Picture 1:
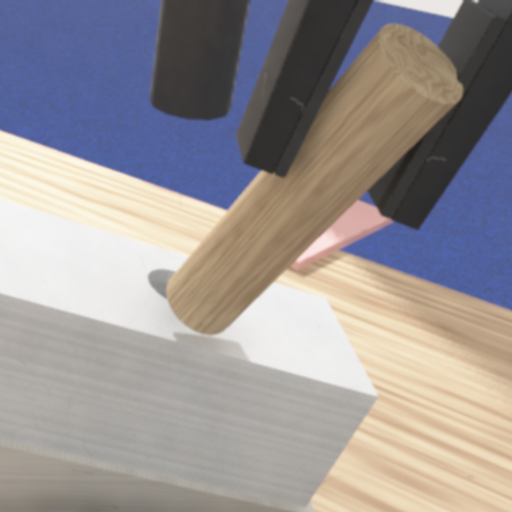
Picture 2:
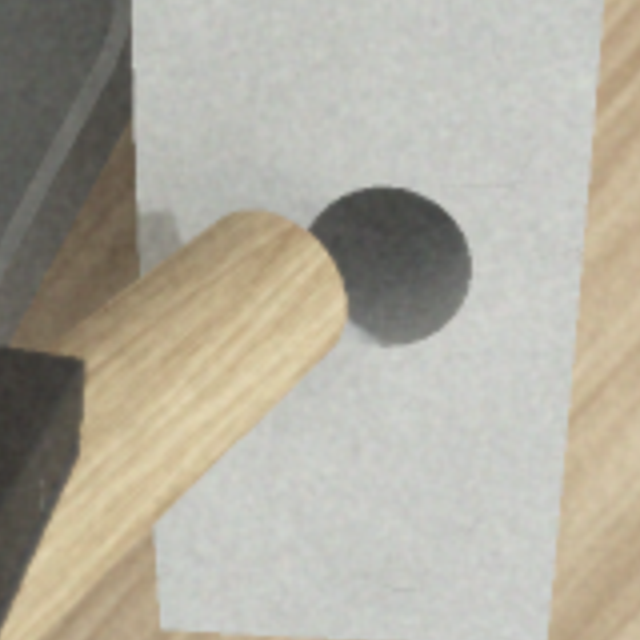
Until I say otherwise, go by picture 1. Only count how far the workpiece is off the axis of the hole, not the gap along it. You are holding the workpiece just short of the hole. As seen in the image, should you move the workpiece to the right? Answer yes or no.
No

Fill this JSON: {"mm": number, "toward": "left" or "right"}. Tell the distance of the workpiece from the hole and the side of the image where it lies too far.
{"mm": 5, "toward": "right"}

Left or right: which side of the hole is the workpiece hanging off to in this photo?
right

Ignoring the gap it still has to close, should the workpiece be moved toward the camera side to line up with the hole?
No

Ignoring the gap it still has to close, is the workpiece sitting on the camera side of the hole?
Yes

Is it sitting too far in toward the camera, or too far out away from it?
Too far in toward the camera

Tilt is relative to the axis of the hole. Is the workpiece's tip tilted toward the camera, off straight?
No.

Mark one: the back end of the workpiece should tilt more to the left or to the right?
left

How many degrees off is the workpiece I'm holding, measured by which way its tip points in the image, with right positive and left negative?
-12°

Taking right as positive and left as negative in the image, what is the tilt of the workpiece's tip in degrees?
-12°
